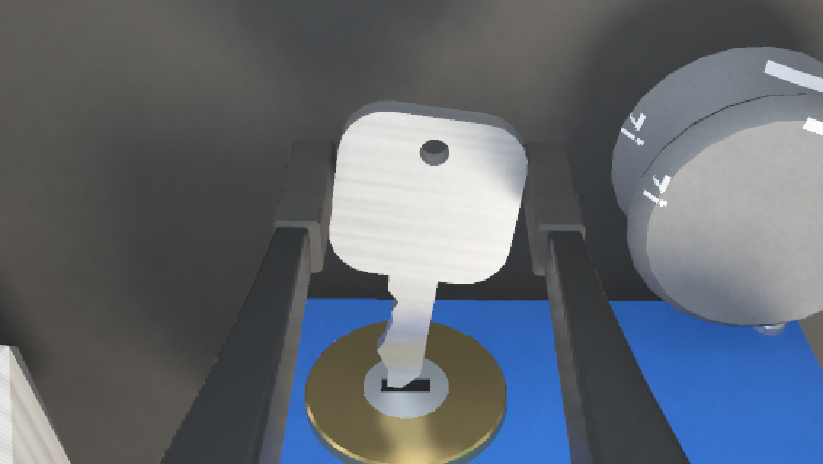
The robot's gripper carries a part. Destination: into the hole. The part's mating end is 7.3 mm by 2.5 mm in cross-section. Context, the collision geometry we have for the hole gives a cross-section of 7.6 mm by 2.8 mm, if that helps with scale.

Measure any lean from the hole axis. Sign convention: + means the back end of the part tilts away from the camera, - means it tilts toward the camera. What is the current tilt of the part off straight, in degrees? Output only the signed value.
+4.1
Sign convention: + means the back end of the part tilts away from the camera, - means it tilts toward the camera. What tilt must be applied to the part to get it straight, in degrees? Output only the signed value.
-4.1
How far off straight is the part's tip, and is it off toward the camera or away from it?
4.1°, toward the camera
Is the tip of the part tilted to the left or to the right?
The tip is tilted to the left.
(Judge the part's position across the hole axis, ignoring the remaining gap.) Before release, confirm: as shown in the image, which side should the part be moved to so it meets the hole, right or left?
Right
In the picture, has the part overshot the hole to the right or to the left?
It has overshot to the left.
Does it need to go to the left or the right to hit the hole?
right
